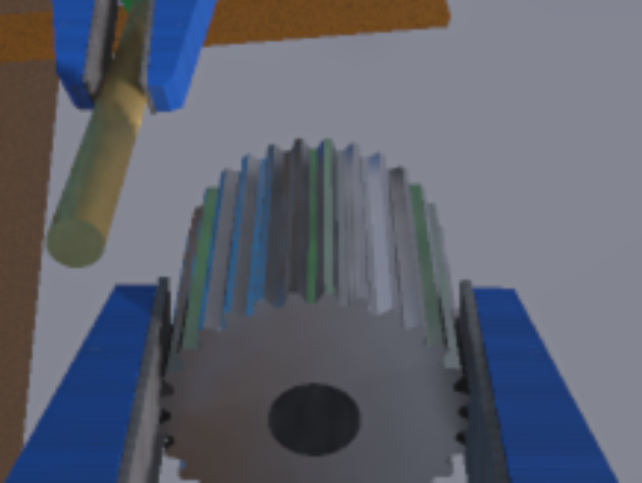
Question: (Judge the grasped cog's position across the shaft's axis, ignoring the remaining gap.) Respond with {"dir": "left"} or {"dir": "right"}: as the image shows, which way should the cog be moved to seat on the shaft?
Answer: {"dir": "left"}
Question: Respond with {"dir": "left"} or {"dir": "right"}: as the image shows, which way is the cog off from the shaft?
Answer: {"dir": "right"}
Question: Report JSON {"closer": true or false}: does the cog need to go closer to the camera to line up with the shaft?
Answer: {"closer": false}
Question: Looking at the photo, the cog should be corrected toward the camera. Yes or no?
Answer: No
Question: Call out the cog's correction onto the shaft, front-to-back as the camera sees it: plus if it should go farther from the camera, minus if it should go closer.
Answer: +14 mm
